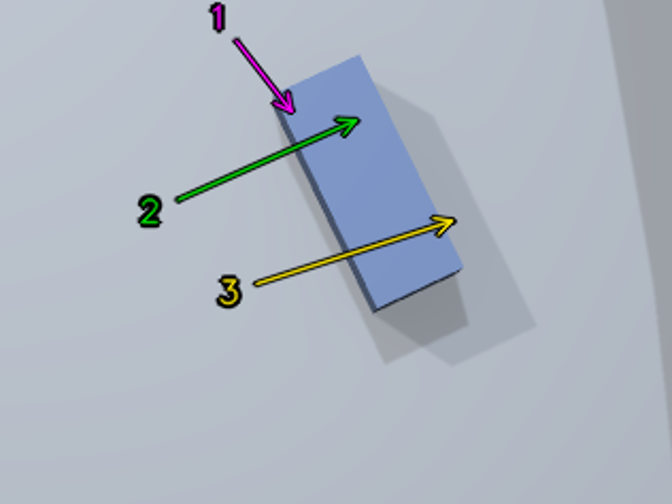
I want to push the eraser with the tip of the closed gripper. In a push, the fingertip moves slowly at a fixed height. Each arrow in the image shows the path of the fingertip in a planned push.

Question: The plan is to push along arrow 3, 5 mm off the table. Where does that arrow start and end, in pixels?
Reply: From [256, 284] to [451, 220]

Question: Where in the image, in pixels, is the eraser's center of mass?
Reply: [366, 185]

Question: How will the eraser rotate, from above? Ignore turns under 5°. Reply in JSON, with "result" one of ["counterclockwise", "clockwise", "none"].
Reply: {"result": "counterclockwise"}
